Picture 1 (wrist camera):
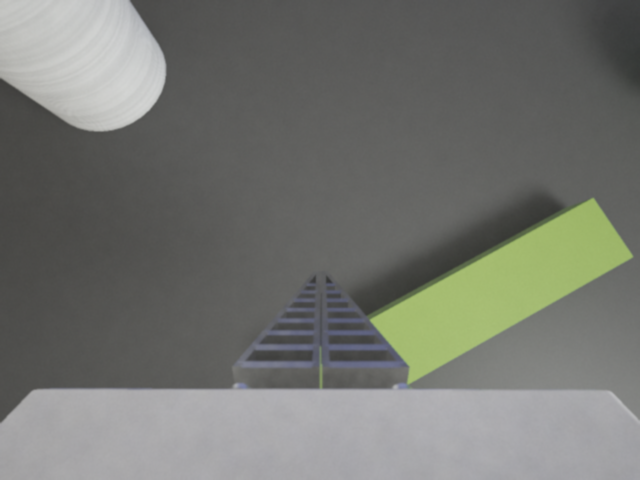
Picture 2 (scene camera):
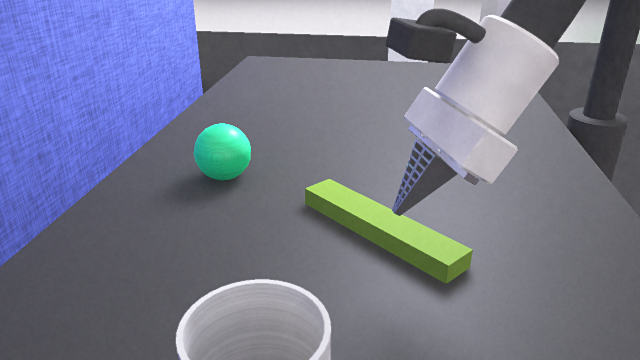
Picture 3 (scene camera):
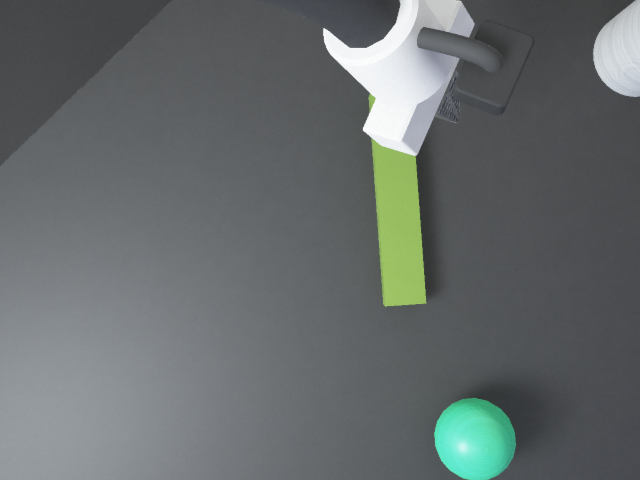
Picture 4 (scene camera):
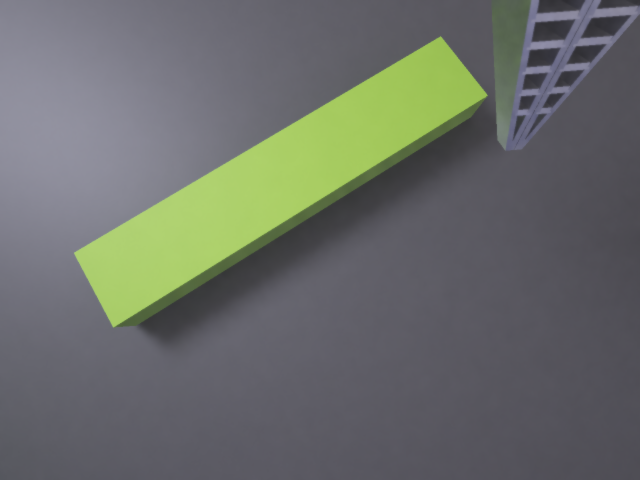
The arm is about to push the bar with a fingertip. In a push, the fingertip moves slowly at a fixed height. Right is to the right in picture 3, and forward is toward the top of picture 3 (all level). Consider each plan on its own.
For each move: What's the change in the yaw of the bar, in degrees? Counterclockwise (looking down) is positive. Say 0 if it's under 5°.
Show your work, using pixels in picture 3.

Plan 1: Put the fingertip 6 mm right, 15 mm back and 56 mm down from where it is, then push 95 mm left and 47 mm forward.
Center of mass: [396, 198]
Path: [450, 146] to [354, 99]
Looking along the push, its line passes 69 mm right of the center of mass.
Pushing on the right turns it counterclockwise.
Answer: 25

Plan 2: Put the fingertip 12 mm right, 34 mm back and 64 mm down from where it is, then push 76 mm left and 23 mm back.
Center of mass: [396, 198]
Path: [455, 166] to [379, 189]
Looking along the push, its line passes 14 mm right of the center of mass.
Pushing on the right turns it counterclockwise.
Answer: 27

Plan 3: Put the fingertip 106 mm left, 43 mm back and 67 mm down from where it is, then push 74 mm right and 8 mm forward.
Center of mass: [396, 198]
Path: [337, 176] to [411, 168]
Looking along the push, its line passes 29 mm left of the center of mass.
Pushing on the left turns it clockwise.
Answer: -21

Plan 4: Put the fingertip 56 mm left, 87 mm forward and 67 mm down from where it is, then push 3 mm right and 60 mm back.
Center of mass: [396, 198]
Path: [387, 47] to [390, 106]
Looking along the push, its line passes 1 mm right of the center of mass.
That leaves almost no lever to turn it.
Answer: 0

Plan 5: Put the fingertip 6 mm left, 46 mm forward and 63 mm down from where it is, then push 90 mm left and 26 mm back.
Center of mass: [396, 198]
Path: [437, 86] to [346, 112]
Looking along the push, its line passes 96 mm right of the center of mass.
Pushing on the right turns it counterclockwise.
Answer: 28

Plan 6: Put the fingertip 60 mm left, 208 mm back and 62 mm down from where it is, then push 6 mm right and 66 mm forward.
Center of mass: [396, 198]
Path: [383, 342] to [389, 275]
The line of the push goes through the center of mass.
That leaves almost no lever to turn it.
Answer: 0

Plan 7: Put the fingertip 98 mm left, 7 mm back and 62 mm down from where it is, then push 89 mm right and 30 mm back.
Center of mass: [396, 198]
Path: [344, 139] to [434, 169]
Looking along the push, its line passes 39 mm left of the center of mass.
Pushing on the left turns it clockwise.
Answer: -32

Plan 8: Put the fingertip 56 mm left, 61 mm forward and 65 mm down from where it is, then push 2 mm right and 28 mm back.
Center of mass: [396, 198]
Path: [387, 72] to [389, 99]
The line of the push goes through the center of mass.
That leaves almost no lever to turn it.
Answer: 0
